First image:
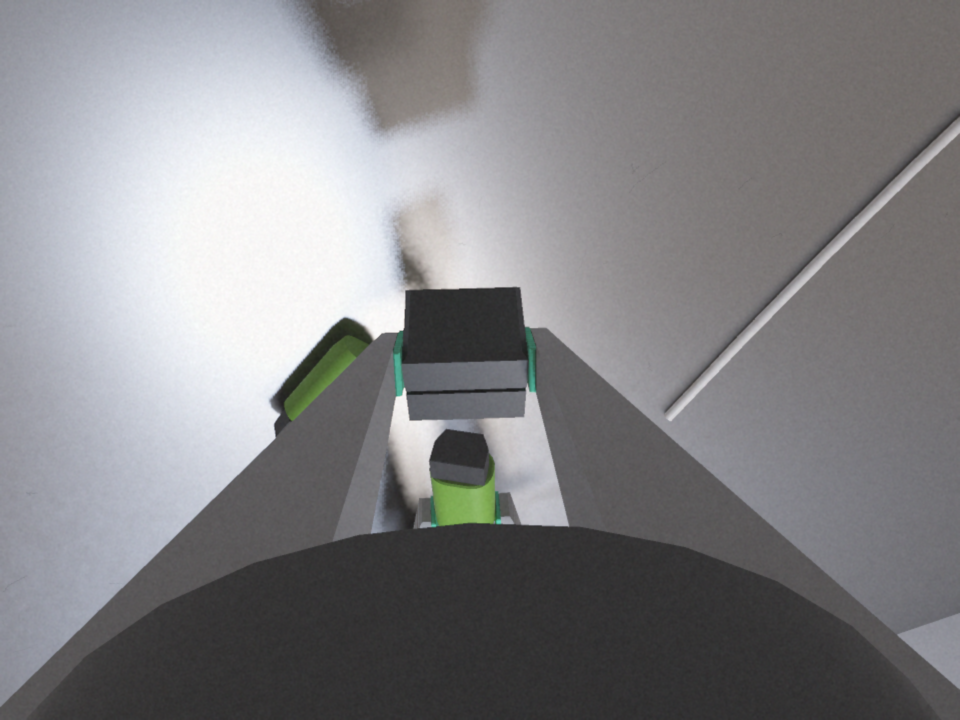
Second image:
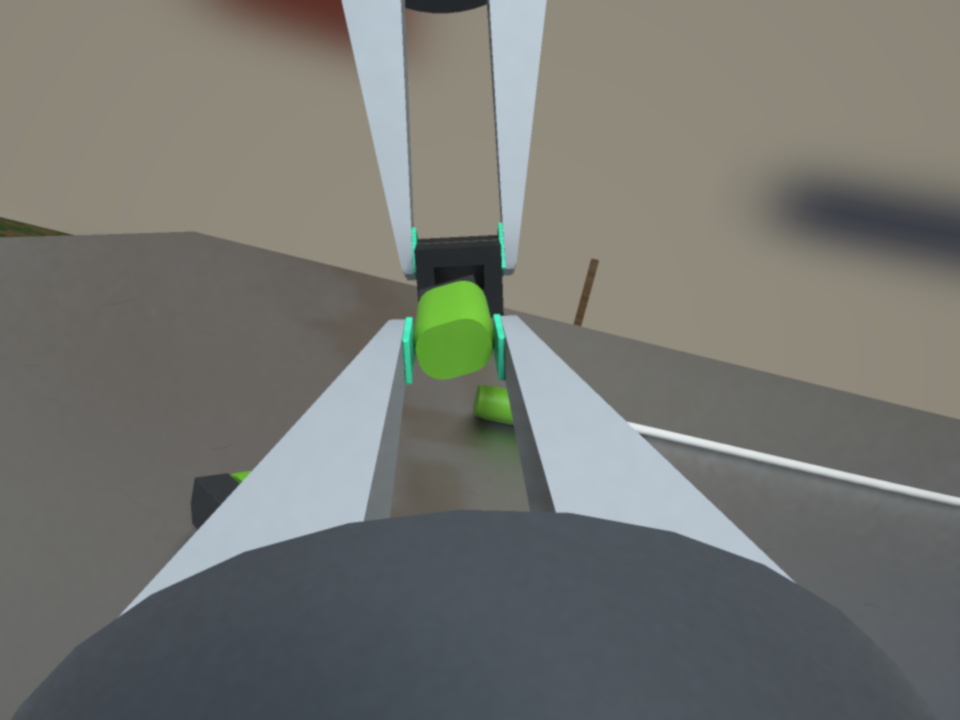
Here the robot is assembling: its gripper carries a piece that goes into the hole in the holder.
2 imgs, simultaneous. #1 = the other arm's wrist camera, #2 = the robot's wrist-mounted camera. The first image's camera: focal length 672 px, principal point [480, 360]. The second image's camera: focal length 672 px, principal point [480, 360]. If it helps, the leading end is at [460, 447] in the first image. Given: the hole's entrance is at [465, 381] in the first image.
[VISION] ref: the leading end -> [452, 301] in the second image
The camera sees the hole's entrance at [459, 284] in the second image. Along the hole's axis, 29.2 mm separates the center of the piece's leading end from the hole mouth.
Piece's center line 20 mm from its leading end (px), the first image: [463, 482]
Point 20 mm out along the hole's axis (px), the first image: [467, 424]
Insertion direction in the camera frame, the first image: [0.00, -0.66, -0.75]
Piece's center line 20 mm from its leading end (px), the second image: [453, 318]
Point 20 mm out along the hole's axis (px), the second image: [459, 298]
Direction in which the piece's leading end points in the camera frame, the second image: [-0.05, -0.33, 0.94]
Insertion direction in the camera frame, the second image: [-0.03, -0.34, 0.94]
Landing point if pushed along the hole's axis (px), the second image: [453, 279]
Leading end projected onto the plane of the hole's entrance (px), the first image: [457, 386]
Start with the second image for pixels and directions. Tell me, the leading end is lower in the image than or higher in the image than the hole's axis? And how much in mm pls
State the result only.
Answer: 2 mm higher
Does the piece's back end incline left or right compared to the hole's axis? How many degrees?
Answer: 1 deg right
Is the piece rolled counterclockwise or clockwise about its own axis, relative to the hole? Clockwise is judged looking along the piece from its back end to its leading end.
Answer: Counterclockwise
